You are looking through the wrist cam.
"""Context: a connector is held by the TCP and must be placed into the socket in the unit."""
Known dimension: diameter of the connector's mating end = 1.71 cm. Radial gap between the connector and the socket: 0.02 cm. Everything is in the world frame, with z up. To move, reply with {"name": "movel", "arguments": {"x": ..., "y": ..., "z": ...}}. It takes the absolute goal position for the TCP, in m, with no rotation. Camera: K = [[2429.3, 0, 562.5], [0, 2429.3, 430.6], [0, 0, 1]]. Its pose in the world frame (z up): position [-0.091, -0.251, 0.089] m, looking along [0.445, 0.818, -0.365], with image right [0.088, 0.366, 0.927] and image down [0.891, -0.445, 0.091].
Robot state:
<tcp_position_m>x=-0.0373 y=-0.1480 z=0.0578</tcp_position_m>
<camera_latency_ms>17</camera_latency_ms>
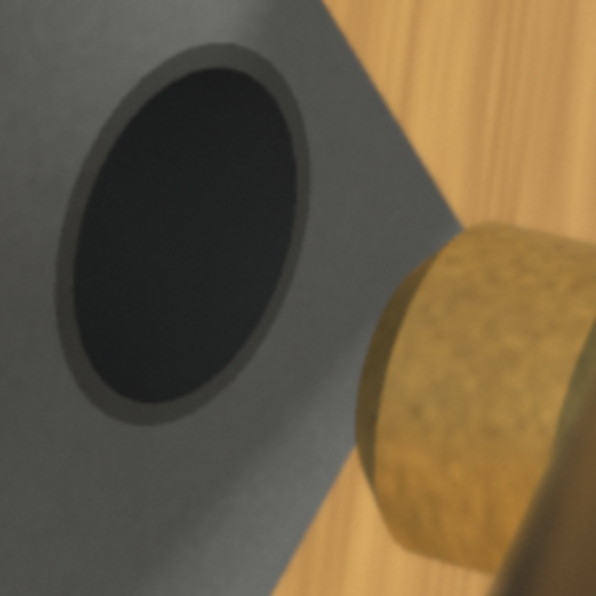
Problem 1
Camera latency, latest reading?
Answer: 17 ms

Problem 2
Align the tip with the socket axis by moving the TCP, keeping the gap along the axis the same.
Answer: {"name": "movel", "arguments": {"x": -0.0427, "y": -0.1506, "z": 0.0581}}
